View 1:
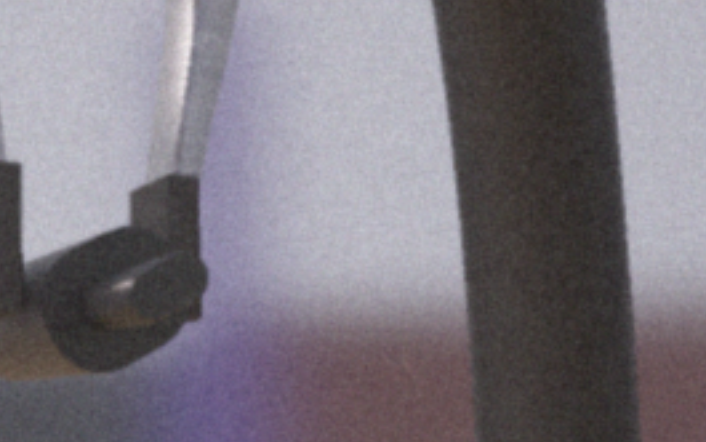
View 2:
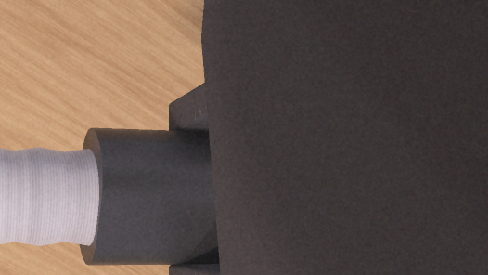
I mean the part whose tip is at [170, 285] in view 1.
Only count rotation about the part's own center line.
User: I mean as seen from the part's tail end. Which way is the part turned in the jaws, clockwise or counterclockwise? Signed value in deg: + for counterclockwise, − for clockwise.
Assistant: -28

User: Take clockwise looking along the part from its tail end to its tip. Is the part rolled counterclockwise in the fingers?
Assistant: No

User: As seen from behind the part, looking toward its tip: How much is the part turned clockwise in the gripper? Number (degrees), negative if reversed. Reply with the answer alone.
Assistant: 28
